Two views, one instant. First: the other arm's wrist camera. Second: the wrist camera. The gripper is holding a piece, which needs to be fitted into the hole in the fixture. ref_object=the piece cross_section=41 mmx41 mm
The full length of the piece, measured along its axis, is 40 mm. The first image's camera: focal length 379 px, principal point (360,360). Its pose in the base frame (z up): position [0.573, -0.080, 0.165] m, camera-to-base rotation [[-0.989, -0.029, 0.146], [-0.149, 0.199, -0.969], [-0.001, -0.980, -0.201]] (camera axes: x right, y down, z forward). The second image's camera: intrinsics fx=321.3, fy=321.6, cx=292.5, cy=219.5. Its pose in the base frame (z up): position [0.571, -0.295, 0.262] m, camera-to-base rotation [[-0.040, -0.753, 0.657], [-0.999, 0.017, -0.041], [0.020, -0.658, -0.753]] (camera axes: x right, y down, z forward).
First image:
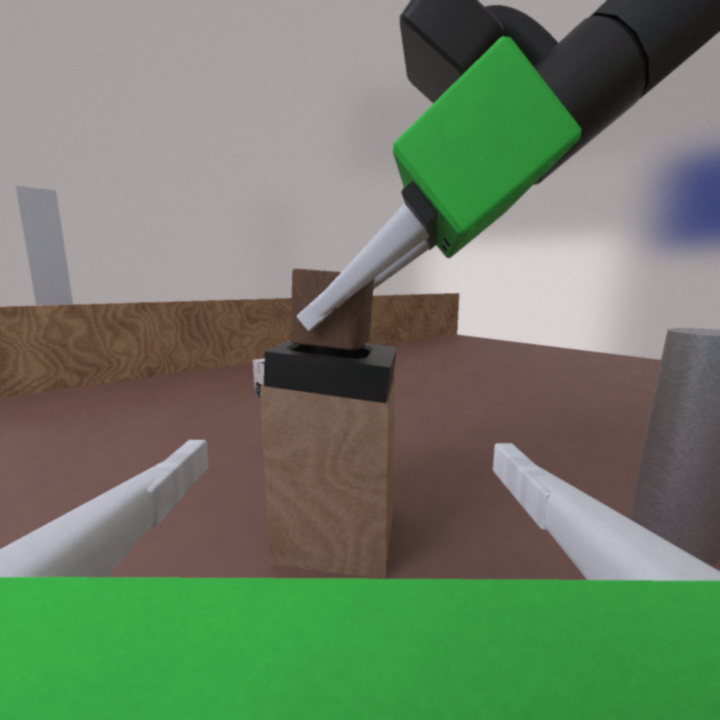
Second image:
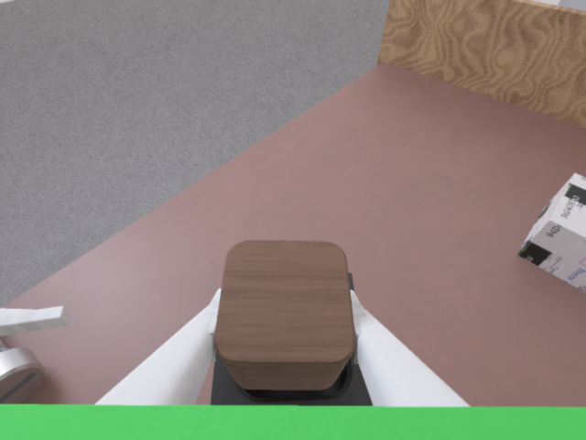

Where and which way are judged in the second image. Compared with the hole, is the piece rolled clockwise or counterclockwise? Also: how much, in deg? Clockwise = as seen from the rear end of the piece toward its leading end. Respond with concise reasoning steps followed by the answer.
Across its leading end, its midline runs from (238,334) to (333,334)
Matched to the hole, that would run from (237,336) to (333,333)
So it's rolled about 2° clockwise
Answer: clockwise, 2 deg

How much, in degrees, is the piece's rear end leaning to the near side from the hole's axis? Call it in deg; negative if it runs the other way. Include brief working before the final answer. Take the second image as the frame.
If it were straight, the piece would be seen about 16° from end-on
It's seen about 17° from end-on
Its rear end leans 17 - 16 = 1° to the far side, so its leading end points to the near side
Answer: -1

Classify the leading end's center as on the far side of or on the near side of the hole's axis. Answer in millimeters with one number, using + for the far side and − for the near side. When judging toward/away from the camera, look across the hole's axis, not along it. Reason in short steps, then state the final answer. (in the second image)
The second image: leading end at (285,334), hole at (292,337)
The first image: leading end at (331,341), hole at (332,347)
Let g be the gap along the axis, d the offset away from the second image's camera, and s the offset to the right in the second image
s ≈ -2.8 mm
In the second image it looks 0.9 mm out along the axis: 0.27 g + 0.96 d + 0.04 s = 0.9
In the first image it looks 3.8 mm out along the axis: 0.98 g + 0.05 d + 0.18 s = 3.8
Solving: g = 4.4 mm, d = -0.2 mm
Answer: -0.2
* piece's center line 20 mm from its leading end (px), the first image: (333,307)
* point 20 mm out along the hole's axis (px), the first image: (334,314)
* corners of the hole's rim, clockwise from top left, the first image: (285,349), (307,338), (372,346), (362,359)
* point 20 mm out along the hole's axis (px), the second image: (293,322)
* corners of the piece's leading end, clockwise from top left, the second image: (242,289), (330,290), (337,388), (232,387)
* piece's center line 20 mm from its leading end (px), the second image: (285,317)
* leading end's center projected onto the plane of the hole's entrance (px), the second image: (285,337)
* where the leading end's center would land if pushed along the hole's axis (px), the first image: (330,348)
